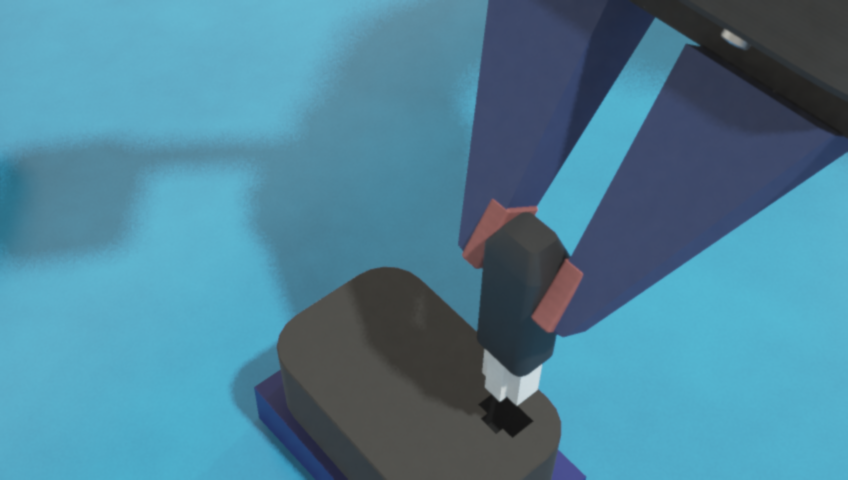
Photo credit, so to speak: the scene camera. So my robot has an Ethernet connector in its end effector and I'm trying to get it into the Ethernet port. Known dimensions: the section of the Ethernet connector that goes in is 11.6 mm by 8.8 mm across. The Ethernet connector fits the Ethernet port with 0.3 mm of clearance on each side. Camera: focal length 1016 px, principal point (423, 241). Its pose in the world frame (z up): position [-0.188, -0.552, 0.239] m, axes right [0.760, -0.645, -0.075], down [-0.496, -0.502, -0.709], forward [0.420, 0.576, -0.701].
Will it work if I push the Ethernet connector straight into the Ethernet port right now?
Yes. It's lined up and straight, so guide it straight in.
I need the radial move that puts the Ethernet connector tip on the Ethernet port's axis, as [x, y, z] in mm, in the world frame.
[0.1, 0.0, 0.0]
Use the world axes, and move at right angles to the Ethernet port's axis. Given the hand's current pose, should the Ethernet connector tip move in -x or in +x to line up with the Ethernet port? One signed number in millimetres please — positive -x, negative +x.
-0.1
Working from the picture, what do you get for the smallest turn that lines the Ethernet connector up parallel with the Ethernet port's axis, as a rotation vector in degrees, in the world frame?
[0, 0, 0]
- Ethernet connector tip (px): (509, 381)
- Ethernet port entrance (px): (505, 412)
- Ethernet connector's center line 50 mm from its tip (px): (528, 243)
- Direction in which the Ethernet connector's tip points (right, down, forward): [-0.01, 0.64, 0.77]
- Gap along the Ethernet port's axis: 14.2 mm
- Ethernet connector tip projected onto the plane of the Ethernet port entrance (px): (505, 412)
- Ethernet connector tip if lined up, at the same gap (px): (509, 381)
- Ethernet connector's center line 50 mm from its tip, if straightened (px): (528, 244)
